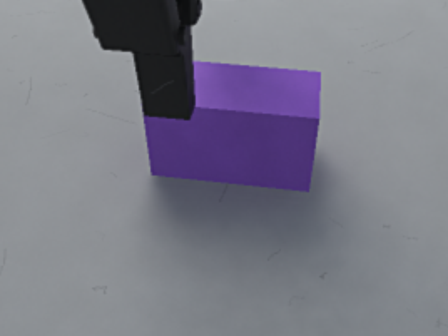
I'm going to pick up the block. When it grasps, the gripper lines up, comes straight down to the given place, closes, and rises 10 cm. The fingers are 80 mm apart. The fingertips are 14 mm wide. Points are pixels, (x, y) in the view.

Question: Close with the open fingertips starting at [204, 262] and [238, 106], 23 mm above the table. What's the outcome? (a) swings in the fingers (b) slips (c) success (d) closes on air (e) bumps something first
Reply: e
